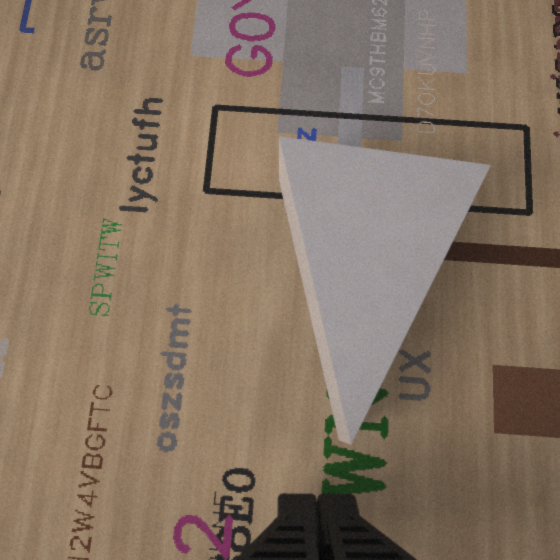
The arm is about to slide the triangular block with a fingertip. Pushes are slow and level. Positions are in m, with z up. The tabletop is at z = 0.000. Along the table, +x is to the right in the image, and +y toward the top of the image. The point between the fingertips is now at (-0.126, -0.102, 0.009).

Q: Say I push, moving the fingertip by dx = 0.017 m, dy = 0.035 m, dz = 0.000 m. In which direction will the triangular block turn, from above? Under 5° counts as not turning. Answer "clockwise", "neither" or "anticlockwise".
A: anticlockwise

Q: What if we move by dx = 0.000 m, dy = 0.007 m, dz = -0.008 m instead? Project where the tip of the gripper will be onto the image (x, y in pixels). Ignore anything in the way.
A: (315, 488)
